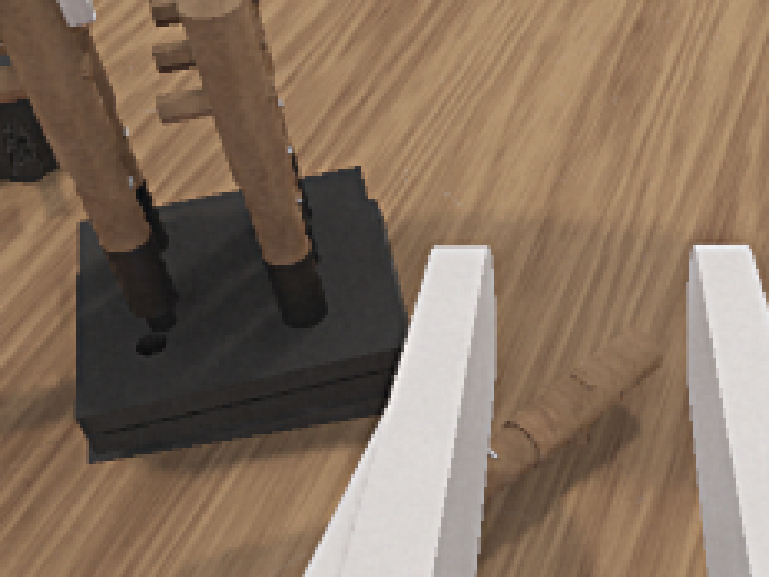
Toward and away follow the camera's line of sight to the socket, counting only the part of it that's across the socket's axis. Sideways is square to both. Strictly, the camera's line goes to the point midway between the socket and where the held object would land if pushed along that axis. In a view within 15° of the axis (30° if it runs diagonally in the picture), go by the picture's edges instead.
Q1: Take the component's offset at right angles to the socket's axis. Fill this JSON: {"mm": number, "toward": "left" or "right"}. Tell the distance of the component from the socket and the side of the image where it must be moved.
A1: {"mm": 3.4, "toward": "left"}
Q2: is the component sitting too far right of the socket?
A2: yes
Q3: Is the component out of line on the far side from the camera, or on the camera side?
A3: On the far side from the camera, 2.2 mm.
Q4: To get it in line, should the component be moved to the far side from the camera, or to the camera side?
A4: To the camera side, 2.2 mm.
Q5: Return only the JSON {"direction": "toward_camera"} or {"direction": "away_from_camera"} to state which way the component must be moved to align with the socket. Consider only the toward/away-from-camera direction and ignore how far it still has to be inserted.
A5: {"direction": "toward_camera"}
